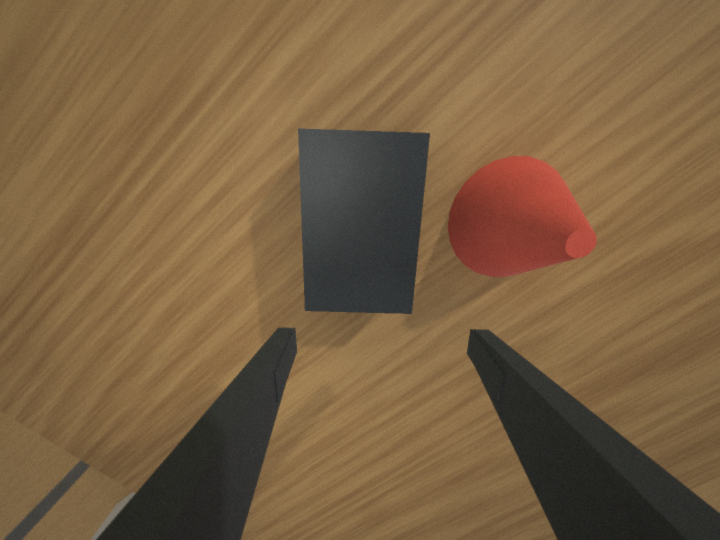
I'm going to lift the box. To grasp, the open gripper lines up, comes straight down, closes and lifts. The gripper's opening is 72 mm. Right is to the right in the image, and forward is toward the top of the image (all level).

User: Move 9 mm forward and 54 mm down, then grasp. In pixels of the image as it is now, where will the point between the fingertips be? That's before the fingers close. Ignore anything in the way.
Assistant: (376, 275)

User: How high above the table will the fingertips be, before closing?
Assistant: 20 mm

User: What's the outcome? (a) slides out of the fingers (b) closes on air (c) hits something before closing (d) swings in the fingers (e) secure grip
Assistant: c
